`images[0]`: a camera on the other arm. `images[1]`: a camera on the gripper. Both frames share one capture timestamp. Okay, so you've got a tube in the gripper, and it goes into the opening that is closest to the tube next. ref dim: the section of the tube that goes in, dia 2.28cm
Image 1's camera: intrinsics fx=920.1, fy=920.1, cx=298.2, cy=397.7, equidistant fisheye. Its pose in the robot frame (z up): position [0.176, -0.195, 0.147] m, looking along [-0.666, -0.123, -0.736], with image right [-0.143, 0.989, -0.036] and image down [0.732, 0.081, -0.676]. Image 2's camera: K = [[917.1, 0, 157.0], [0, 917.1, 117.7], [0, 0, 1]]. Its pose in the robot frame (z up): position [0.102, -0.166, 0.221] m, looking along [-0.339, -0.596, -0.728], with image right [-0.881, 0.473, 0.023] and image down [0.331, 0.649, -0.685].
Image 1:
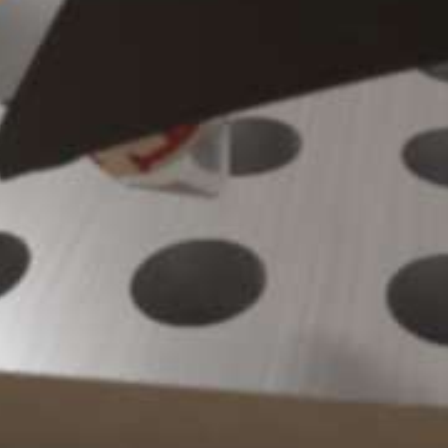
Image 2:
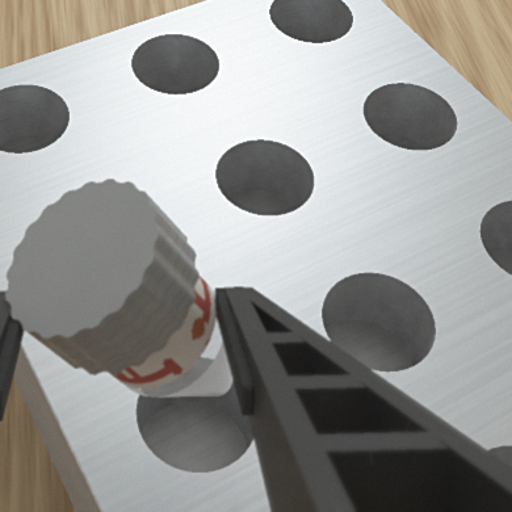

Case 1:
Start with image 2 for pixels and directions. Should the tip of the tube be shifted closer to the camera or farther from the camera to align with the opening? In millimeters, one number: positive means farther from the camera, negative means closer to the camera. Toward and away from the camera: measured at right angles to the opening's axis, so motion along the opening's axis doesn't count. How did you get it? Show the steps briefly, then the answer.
Image 2: leading end at (218, 382), opening at (197, 412)
Image 1: leading end at (213, 184), opening at (197, 280)
Let g be the gap along the axis, d the offset away from image 2's camera, and s the offset to the right in image 2
s ≈ 3.5 mm
In image 2 it looks 6.0 mm out along the axis: 0.43 g + 0.9 d - 0.02 s = 6.0
In image 1 it looks 15.9 mm out along the axis: 0.77 g + 0.52 d + 0.36 s = 15.9
Solving: g = 21.3 mm, d = -3.5 mm
=> 3.5
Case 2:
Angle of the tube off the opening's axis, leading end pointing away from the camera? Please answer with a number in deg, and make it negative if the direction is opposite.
6
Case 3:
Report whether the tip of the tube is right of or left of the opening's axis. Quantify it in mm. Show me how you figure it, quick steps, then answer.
Leading end at (218, 382), opening at (197, 412)
Gap along the axis ≈ 21.5 mm
Pushed straight in, it lands at (211, 431)
Its miss has a component of 16.7 px right
Scale that way ≈ 4.79 px/mm
Offset = 16.7 / 4.79 = 3.5 mm
=> Right, 3.5 mm
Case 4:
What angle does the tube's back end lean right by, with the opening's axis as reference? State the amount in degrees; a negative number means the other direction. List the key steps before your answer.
Leading end at (218, 382)
30 mm back along its center line: (140, 310)
If it were straight, that would be at (231, 296)
The difference has a component of 88.7 px left
At about 5.93 px/mm, that's 88.7 / 5.93 = 15.0 mm
Its back end leans asin(15.0 / 30) = 30° that way, so its leading end points right
=> -30
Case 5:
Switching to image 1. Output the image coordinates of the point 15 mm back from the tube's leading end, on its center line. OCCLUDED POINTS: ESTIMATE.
(175, 140)
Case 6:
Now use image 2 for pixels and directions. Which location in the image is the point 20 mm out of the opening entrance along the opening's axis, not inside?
(202, 365)
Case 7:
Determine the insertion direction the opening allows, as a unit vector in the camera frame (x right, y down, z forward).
[-0.02, 0.68, 0.73]
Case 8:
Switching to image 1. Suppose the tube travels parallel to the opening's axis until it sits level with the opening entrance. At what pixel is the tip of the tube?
(224, 280)
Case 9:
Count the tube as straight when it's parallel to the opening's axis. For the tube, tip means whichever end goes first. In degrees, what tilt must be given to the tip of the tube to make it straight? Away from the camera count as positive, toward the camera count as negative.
-23°
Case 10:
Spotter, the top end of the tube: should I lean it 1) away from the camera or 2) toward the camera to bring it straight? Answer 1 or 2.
1
